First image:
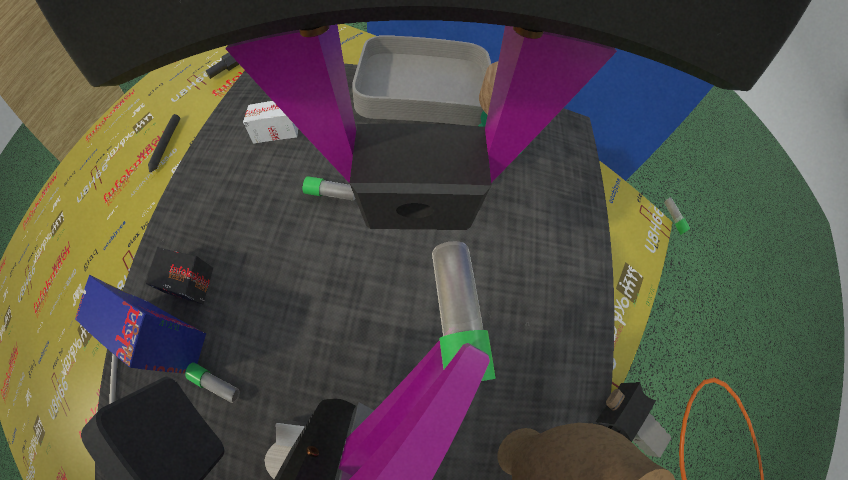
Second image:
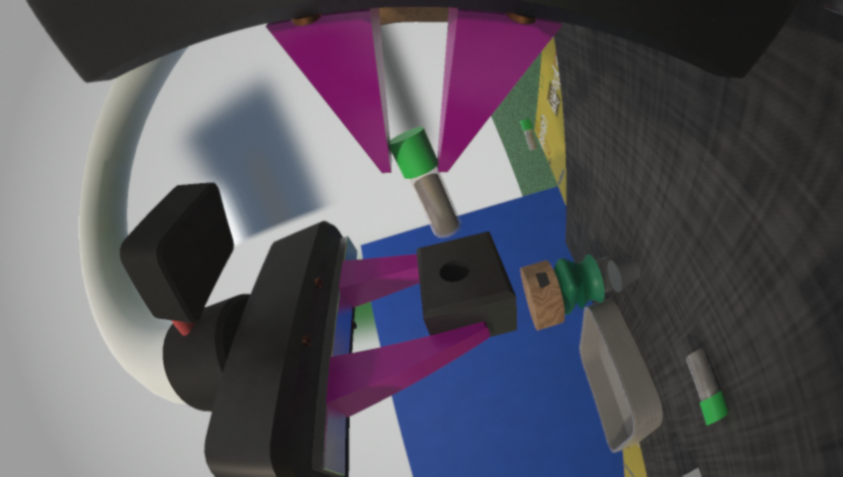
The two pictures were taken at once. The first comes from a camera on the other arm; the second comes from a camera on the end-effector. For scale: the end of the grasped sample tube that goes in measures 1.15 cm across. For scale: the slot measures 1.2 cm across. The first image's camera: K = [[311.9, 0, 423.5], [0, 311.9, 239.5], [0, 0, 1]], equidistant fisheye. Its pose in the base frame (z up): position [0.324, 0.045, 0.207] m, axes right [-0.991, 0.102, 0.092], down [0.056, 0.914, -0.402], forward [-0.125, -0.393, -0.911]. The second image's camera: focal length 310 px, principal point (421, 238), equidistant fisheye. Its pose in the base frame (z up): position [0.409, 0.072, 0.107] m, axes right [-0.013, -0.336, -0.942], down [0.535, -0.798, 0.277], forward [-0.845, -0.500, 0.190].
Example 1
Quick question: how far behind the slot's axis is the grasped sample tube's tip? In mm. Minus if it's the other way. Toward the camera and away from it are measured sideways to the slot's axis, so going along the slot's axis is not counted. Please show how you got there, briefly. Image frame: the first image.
The first image: leading end at (449, 248), slot at (415, 210)
The second image: leading end at (448, 229), slot at (454, 270)
Let g be the gap along the axis, d the offset away from the first image's camera, and s the offset to the right in the first image
s ≈ 10.9 mm
In the first image it looks 11.6 mm out along the axis: 0.92 g + 0.39 d - 0.02 s = 11.6
In the second image it looks 1.5 mm across the axis (right is positive): 1.0 d - 0.06 s = 1.5
Solving: g = 11.9 mm, d = 2.2 mm
Final answer: 2.2

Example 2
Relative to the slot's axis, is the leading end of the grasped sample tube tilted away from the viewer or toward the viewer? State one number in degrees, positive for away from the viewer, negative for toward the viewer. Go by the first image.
9

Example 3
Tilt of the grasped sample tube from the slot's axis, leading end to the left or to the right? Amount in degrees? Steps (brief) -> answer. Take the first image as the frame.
Leading end at (449, 248)
20 mm back along its center line: (459, 311)
If it were straight, that would be at (451, 313)
The difference has a component of 8.2 px to the right
At about 3.41 px/mm, that's 8.2 / 3.41 = 2.4 mm
Its rear end leans asin(2.4 / 20) = 7° that way, so its leading end points to the left
Final answer: left, 7°

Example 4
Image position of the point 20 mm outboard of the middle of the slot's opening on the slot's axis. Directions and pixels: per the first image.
(414, 272)

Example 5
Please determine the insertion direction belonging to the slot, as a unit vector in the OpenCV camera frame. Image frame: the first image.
[0.00, -0.95, 0.31]

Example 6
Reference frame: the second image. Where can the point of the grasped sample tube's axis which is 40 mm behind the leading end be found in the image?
(406, 137)

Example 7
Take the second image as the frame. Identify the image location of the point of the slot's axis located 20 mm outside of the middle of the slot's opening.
(444, 230)

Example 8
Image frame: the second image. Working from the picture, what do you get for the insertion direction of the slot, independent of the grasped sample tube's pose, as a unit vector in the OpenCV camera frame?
[0.24, 0.77, 0.59]

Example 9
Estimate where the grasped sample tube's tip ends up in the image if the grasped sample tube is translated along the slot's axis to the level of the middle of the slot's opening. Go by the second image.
(453, 252)

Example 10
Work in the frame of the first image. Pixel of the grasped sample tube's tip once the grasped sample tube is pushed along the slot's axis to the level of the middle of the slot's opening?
(449, 213)
